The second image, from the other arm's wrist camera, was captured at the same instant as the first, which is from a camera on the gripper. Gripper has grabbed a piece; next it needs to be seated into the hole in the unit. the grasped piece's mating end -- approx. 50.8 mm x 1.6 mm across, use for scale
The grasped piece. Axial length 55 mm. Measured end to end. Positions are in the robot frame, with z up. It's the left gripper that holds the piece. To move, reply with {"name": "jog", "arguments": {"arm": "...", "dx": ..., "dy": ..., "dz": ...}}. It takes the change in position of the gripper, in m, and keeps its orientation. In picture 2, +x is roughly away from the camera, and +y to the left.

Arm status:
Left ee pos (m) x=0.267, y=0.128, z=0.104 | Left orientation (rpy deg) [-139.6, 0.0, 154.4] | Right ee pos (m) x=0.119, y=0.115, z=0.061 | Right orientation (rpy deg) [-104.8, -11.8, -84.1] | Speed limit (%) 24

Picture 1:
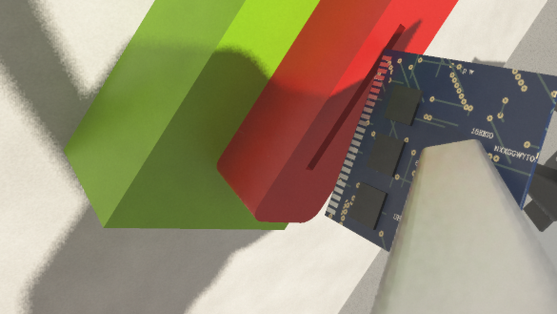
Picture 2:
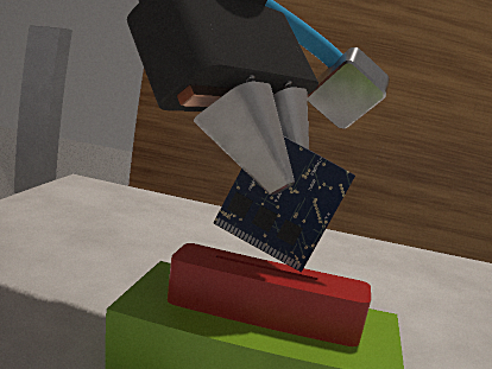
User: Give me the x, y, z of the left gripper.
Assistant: x=0.267, y=0.128, z=0.104
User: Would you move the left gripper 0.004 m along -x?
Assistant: {"name": "jog", "arguments": {"arm": "left", "dx": -0.004, "dy": 0.000, "dz": 0.000}}
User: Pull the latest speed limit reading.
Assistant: 24%
